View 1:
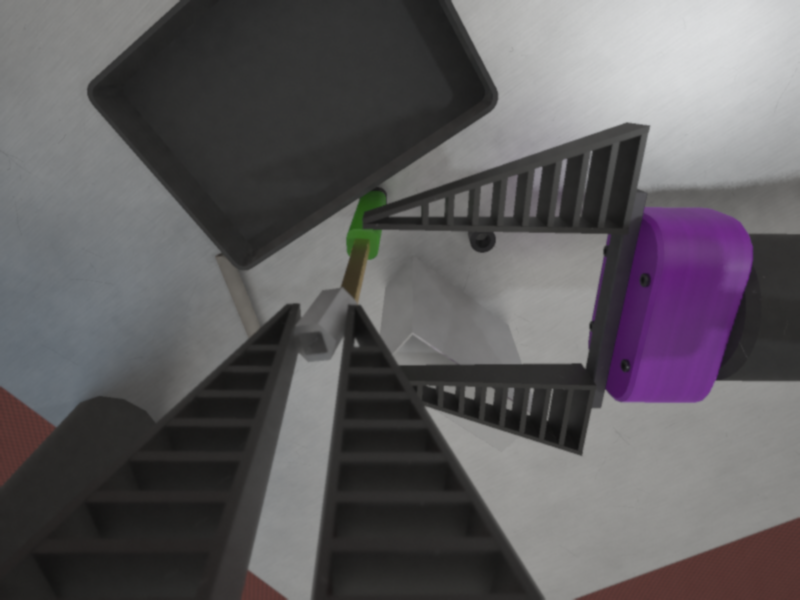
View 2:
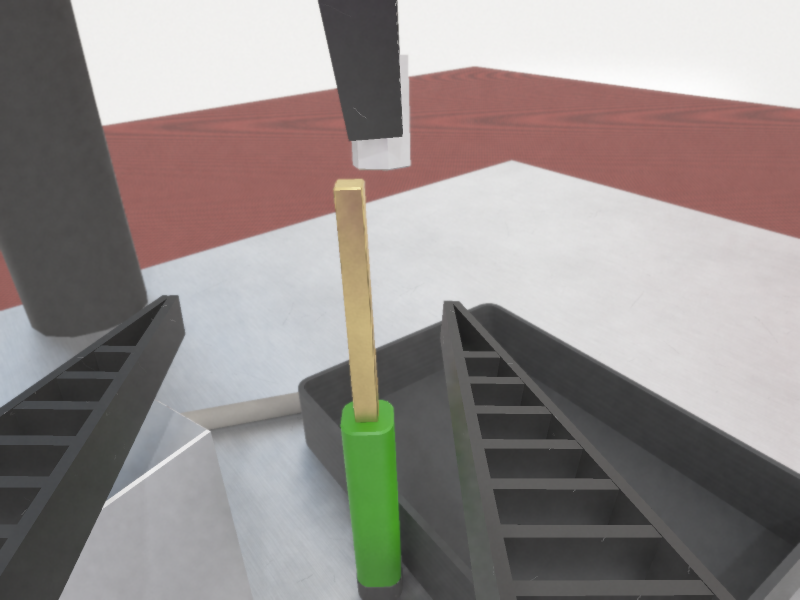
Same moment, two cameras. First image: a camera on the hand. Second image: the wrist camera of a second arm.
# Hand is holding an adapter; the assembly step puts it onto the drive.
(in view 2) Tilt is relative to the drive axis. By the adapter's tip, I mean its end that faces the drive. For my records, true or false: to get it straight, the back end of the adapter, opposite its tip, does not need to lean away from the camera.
True
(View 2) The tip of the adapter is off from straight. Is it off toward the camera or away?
toward
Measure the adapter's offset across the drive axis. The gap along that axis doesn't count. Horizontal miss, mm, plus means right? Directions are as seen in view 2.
7.3 mm
